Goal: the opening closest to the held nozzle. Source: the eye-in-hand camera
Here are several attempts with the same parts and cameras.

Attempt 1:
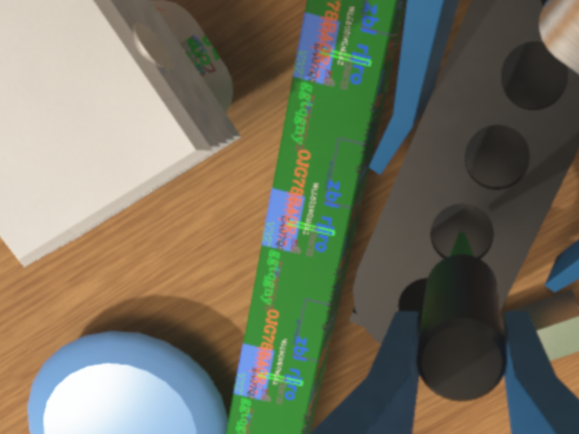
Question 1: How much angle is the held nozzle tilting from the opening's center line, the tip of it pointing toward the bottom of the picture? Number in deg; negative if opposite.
0
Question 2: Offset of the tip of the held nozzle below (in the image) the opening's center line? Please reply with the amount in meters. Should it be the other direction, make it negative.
-0.002
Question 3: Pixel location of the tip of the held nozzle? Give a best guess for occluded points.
[461, 235]
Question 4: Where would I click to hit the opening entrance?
[462, 234]
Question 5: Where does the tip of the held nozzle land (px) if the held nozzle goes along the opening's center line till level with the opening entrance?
[461, 227]

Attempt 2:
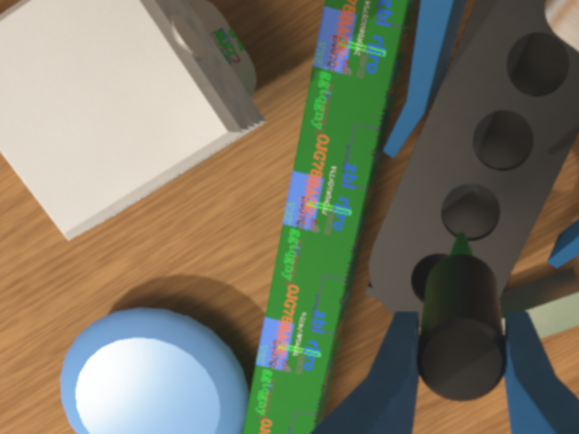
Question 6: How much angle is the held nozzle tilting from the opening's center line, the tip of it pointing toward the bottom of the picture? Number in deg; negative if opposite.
0
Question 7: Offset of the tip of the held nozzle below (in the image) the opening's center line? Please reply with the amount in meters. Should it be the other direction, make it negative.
0.000
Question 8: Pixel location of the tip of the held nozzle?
[461, 235]
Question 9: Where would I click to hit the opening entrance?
[470, 212]
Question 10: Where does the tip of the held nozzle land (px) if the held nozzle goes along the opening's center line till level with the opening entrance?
[461, 212]

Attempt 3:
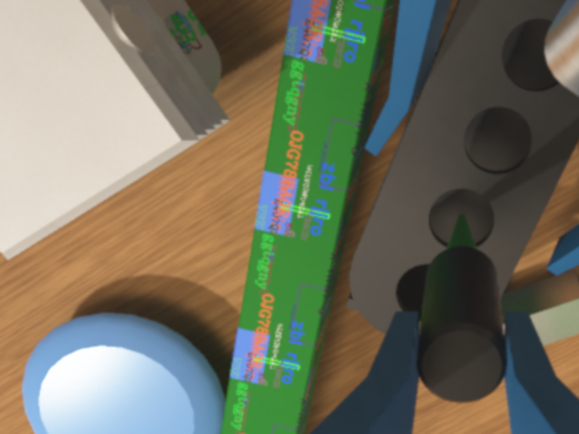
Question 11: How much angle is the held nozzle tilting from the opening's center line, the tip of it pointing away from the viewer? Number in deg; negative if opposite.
0
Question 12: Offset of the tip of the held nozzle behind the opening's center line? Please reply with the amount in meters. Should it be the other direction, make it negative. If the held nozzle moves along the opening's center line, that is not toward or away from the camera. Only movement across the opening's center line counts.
-0.002
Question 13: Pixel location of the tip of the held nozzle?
[461, 217]
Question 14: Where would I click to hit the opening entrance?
[461, 220]
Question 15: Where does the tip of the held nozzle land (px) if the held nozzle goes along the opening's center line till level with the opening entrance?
[461, 214]
